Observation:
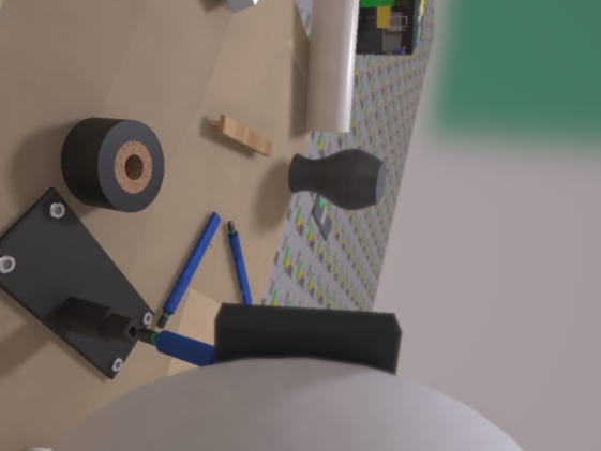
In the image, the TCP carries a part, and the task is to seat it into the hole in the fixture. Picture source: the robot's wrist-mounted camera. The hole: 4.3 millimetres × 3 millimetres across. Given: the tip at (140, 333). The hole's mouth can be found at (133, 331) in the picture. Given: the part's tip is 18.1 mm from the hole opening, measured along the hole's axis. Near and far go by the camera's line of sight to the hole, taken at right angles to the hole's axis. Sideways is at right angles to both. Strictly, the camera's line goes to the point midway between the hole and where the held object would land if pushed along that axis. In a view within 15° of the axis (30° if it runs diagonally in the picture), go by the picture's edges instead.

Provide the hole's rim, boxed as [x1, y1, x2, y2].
[128, 325, 138, 338]
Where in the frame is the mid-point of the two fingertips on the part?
(298, 377)
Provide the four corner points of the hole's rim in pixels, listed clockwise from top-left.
(132, 325), (138, 331), (133, 338), (128, 332)
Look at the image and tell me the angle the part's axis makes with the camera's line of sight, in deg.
51°
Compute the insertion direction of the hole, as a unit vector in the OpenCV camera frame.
[-0.92, -0.16, 0.35]
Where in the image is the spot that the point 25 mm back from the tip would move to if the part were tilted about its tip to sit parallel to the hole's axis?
(209, 353)
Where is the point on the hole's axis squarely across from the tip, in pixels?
(174, 343)
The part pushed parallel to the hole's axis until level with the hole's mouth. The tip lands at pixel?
(95, 320)
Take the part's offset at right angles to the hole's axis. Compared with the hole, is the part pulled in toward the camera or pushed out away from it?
Pulled in
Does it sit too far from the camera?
No.
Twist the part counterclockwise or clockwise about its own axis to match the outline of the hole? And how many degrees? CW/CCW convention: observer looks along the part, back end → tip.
Hard to tell from this view: somewhere between 17° counterclockwise and 53° counterclockwise. A closer look or another angle would help.
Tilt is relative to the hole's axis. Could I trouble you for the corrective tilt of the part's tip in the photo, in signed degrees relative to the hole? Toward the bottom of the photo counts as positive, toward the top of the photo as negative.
+2°
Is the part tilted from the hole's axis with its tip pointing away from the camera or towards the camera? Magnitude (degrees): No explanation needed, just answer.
Away, 2°
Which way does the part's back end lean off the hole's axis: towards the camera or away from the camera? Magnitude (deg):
Towards, 2°
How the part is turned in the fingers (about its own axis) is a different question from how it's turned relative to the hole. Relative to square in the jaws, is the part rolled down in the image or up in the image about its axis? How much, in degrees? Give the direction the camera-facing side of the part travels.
Unclear from this view: probably between 17° up and 18° down. I'd look again from closer, or from another side.
